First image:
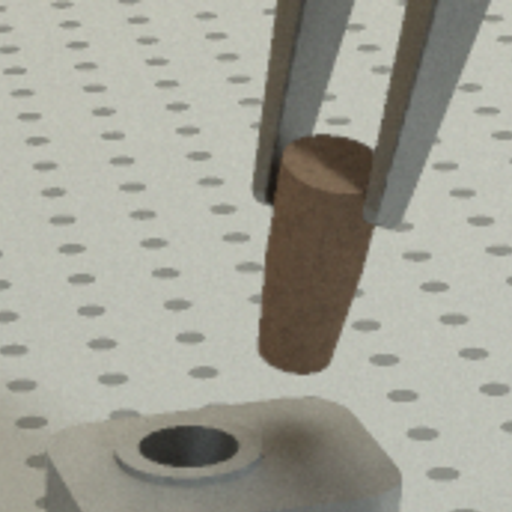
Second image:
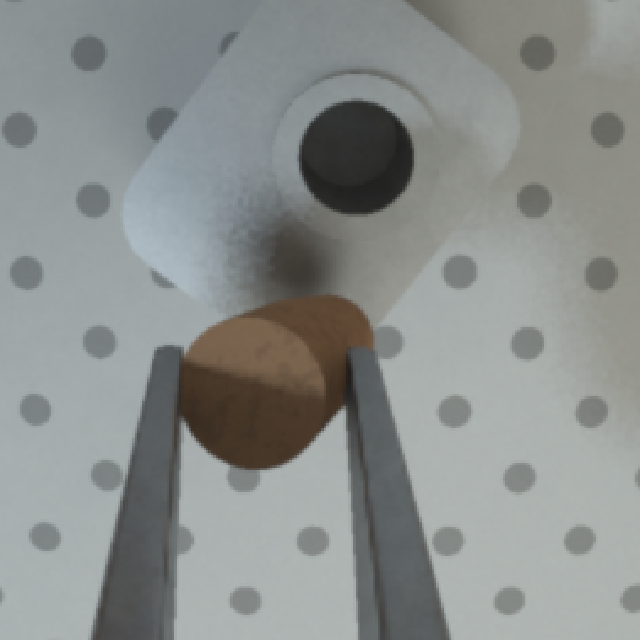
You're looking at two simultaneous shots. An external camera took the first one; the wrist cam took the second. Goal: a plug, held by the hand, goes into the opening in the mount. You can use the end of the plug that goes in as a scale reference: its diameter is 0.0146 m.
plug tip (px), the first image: (294, 352)
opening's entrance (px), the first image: (188, 446)
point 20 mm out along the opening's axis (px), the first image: (188, 319)
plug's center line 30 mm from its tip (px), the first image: (332, 181)
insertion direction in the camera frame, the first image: [0.04, 0.85, 0.53]
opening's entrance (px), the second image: (356, 158)
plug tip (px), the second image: (329, 339)
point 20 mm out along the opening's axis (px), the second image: (363, 174)
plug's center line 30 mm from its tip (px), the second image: (258, 388)
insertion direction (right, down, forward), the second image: [0.05, -0.30, 0.95]
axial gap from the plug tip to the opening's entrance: 8.2 mm
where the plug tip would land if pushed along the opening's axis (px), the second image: (328, 323)
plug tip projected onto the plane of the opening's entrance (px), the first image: (293, 402)
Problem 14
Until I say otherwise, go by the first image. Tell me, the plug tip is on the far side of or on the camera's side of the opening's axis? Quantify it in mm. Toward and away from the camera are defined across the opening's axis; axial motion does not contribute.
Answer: far side, 15.8 mm
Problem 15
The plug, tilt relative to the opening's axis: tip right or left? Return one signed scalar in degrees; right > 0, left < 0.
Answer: -9
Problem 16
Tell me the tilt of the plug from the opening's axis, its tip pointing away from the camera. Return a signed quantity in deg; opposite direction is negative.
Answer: +12
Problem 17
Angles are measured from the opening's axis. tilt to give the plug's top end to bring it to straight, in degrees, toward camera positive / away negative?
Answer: -12°
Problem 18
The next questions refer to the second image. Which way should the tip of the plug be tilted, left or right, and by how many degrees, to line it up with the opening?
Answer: Left, 15 degrees
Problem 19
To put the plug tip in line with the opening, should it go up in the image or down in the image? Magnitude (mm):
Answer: up, 22.0 mm
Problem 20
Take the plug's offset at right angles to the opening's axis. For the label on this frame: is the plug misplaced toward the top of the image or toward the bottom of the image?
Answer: Bottom
